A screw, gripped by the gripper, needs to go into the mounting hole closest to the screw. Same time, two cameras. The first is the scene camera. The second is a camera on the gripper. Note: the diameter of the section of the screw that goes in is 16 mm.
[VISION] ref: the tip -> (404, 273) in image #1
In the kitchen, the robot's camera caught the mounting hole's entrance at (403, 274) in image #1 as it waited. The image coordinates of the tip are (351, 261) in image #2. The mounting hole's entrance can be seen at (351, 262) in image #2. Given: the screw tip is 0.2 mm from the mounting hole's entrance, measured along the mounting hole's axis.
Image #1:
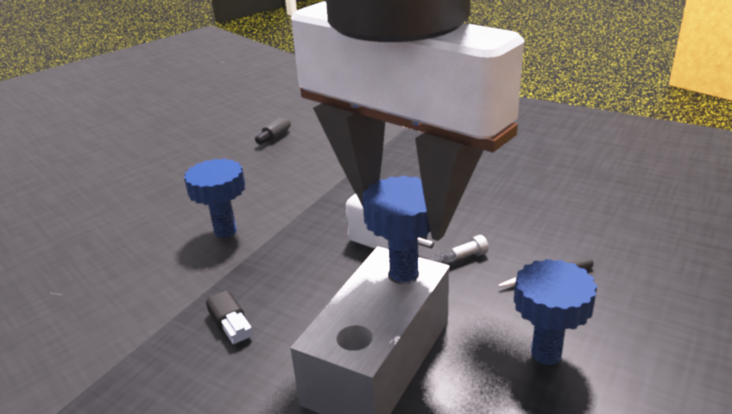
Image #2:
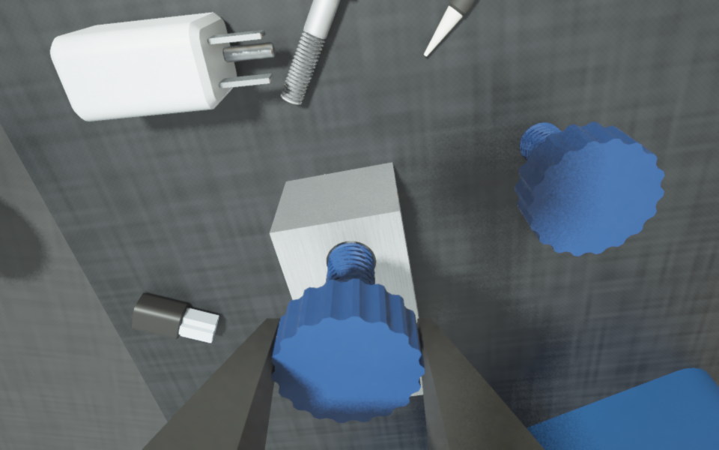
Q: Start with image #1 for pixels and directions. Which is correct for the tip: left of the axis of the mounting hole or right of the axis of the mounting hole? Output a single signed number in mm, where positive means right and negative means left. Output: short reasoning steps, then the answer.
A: Tip at (404, 273), mounting hole at (403, 274)
Gap along the axis ≈ 0.2 mm
Pushed straight in, it lands at (404, 273)
Its miss has a component of 0.5 px right
Scale that way ≈ 1.9 px/mm
Offset = 0.5 / 1.9 = 0.3 mm
Final answer: 0.3
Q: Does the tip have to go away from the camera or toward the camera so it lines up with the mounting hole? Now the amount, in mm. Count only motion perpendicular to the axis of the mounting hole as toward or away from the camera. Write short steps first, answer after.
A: Image #1: tip at (404, 273), mounting hole at (403, 274)
Image #2: tip at (351, 261), mounting hole at (351, 262)
Let g be the gap along the axis, d the offset away from image #1's camera, and s the offset to the right in image #1
s ≈ 0.3 mm
In image #1 it looks 0.3 mm out along the axis: 0.79 g + 0.61 d = 0.3
In image #2 it looks -0.2 mm out along the axis: 0.58 g - 0.63 d - 0.52 s = -0.2
Solving: g = 0.2 mm, d = 0.2 mm
Final answer: toward, 0.2 mm
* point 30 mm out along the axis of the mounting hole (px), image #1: (402, 226)
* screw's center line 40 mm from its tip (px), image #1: (402, 209)
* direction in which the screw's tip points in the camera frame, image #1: [0.05, 0.84, 0.54]
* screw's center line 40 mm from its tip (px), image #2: (348, 349)
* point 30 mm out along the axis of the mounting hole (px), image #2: (349, 323)
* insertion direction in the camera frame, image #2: [0.00, -0.51, 0.86]
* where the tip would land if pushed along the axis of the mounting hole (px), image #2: (351, 261)
